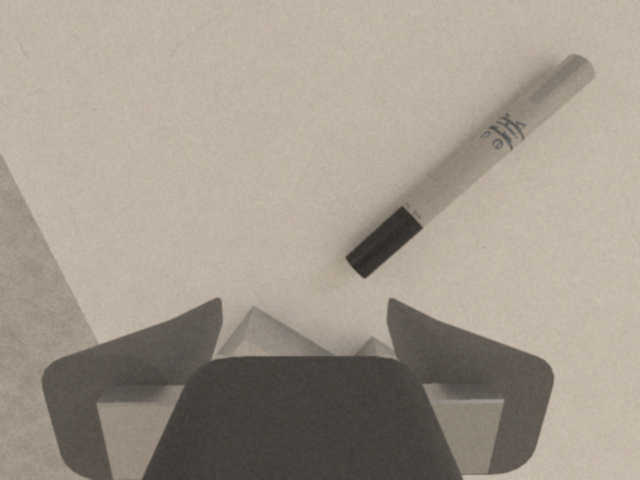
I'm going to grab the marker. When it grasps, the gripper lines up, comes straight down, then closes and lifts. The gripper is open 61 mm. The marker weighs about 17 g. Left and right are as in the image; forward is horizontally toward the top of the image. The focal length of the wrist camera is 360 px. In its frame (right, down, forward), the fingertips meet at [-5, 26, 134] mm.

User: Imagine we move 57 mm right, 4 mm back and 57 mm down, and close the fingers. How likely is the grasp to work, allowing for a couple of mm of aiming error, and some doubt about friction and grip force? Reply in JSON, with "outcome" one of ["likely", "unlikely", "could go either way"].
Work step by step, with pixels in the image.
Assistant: Open fingertips: [355, 260] and [469, 260]
Their height above the table: 10 mm
Way in: a finger hits the marker at [356, 270].
Answer: {"outcome": "unlikely"}
